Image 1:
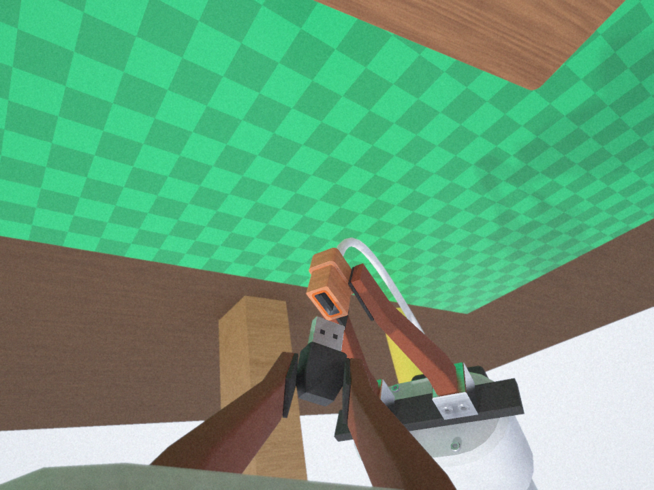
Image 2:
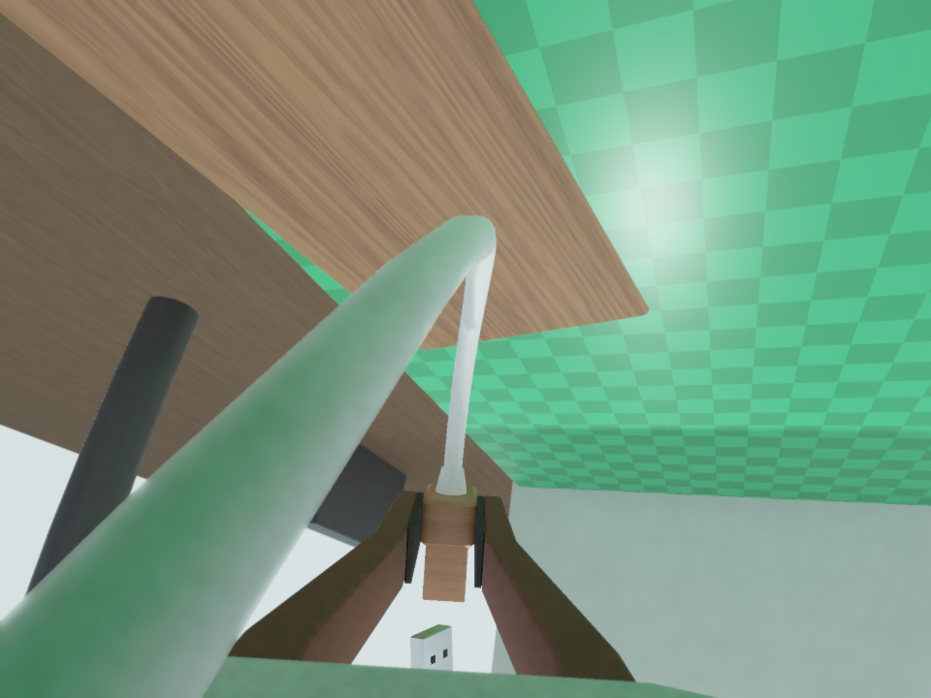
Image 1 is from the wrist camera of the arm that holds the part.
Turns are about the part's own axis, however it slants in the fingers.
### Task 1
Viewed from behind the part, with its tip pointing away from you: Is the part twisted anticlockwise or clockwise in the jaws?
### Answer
clockwise

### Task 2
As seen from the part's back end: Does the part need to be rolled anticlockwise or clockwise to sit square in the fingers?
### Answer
anticlockwise

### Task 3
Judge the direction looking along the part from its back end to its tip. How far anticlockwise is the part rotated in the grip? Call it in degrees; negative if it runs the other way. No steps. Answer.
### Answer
-23

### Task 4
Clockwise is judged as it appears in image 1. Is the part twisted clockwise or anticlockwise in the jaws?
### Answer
clockwise
